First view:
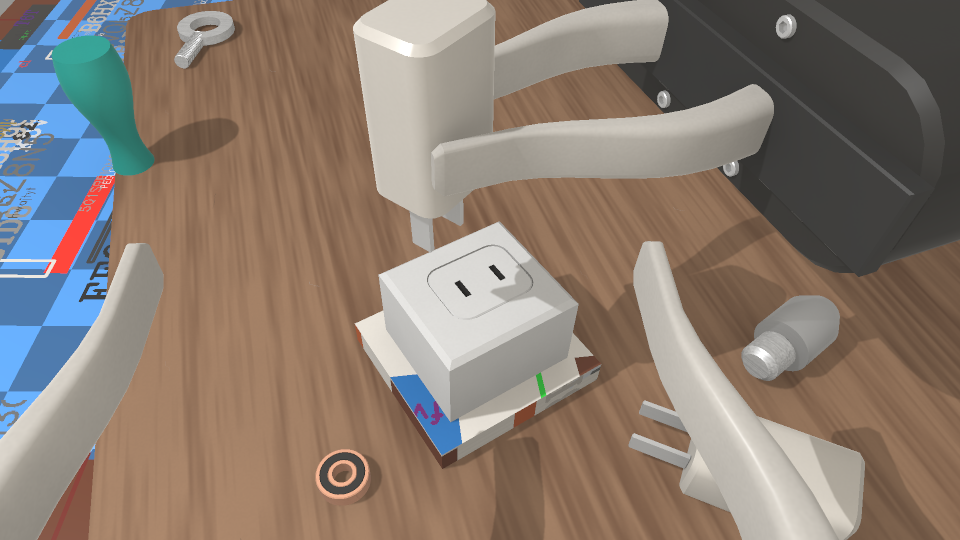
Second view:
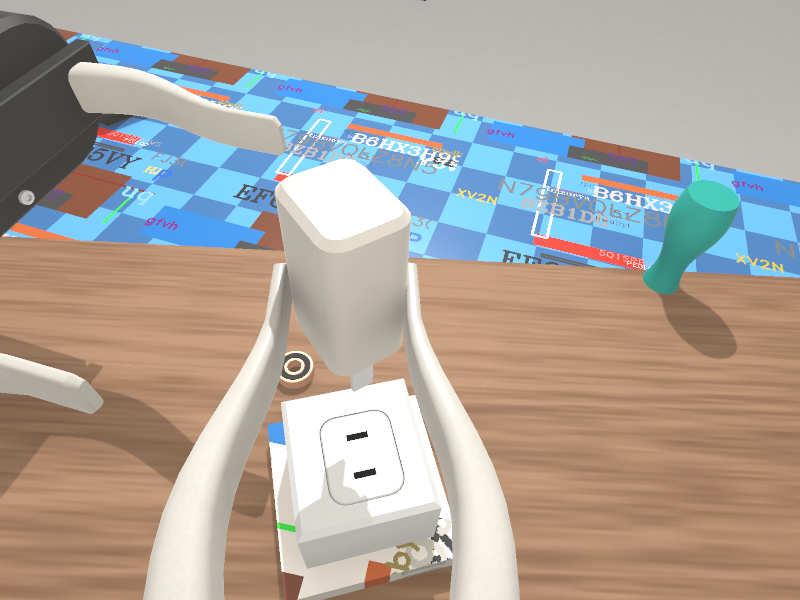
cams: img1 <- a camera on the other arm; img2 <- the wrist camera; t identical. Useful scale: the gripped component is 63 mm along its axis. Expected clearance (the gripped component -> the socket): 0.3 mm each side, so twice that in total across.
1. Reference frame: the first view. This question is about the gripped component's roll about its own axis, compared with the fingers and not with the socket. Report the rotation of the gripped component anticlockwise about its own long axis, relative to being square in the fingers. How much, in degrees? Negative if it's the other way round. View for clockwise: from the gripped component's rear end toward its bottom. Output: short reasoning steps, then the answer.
Across its bottom, its midline runs from (429, 228) to (447, 238)
Square in the fingers, that would run from (434, 226) to (442, 241)
So it's rolled about 32° anticlockwise
Final answer: 32

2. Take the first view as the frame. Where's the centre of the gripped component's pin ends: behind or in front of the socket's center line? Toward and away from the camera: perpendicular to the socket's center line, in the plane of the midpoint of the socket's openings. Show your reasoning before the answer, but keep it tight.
The first view: bottom at (438, 233), socket at (480, 280)
The second view: bottom at (350, 370), socket at (360, 454)
Let g be the gap along the axis, d the offset away from the first view's camera, and s the offset to the right in the first view
s ≈ -12.1 mm
In the first view it looks 12.4 mm out along the axis: 0.66 g + 0.75 d + 0.03 s = 12.4
In the second view it looks -1.7 mm across the axis (right is positive): 0.92 d - 0.4 s = -1.7
Solving: g = 27.4 mm, d = -7.1 mm
Final answer: In front

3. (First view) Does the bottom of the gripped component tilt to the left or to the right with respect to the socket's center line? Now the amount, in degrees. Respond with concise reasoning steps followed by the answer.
Bottom at (438, 233)
50 mm back along its center line: (428, 68)
If it were straight, that would be at (433, 68)
The difference has a component of 4.7 px to the left
At about 4.62 px/mm, that's 4.7 / 4.62 = 1.0 mm
Its rear end leans asin(1.0 / 50) = 1° that way, so its bottom points to the right
Final answer: 1 degree right

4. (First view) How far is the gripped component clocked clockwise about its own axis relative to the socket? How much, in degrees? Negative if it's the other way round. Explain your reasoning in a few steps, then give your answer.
Across its bottom, its midline runs from (429, 228) to (447, 238)
Matched to the socket, that would run from (432, 227) to (444, 240)
So it's rolled about 20° anticlockwise
Final answer: -20
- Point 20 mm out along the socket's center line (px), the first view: (481, 234)
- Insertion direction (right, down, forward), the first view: [-0.01, 0.65, 0.76]
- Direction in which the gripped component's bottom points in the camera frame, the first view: [0.01, 0.65, 0.76]
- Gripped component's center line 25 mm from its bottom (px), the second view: (347, 315)
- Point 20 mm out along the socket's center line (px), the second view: (359, 425)
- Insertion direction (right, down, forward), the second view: [-0.04, 0.64, 0.76]
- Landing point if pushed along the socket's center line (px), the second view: (353, 414)
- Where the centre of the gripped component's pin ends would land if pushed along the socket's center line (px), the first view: (440, 298)

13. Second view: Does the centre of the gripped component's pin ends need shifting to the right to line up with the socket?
Yes

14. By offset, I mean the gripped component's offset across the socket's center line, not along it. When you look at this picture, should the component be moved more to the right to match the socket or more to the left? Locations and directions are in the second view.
right
